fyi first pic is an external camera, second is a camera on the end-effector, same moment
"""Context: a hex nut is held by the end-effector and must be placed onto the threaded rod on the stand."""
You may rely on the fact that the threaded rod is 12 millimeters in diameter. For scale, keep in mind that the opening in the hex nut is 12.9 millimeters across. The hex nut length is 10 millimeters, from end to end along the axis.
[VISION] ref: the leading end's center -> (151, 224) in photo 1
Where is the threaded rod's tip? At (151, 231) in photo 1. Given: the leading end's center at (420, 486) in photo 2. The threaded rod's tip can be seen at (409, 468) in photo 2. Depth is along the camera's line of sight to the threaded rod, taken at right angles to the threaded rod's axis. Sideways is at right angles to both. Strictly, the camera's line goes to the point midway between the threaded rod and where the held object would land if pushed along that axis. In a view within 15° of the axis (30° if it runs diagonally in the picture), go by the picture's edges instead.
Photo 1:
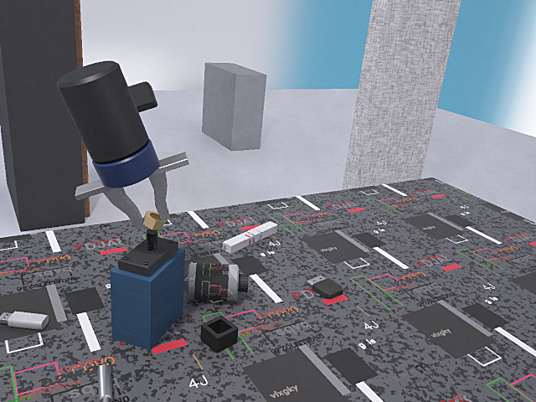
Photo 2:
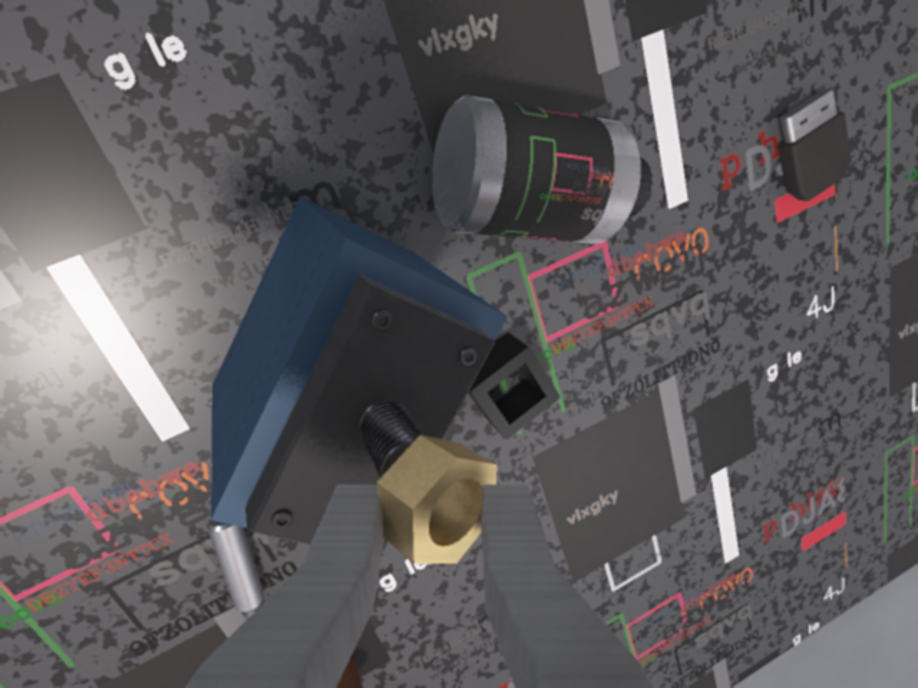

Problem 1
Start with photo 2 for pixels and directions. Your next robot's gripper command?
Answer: Tilt the hex nut's back end 19.2° left and 10.3° closer to the camera, pivoting on its leading end. Then push it straight on.
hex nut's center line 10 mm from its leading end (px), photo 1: (155, 216)
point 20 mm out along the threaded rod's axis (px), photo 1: (152, 213)
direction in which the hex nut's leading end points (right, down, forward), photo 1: [-0.45, 0.84, 0.30]
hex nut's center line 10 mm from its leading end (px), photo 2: (456, 512)
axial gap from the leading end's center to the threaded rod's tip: 7 mm
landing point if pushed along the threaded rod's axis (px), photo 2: (409, 467)
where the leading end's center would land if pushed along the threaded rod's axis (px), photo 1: (151, 230)
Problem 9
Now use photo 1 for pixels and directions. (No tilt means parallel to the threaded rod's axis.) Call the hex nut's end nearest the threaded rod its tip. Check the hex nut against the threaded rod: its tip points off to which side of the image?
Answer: Left
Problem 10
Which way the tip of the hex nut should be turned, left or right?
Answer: It should be turned to the right.
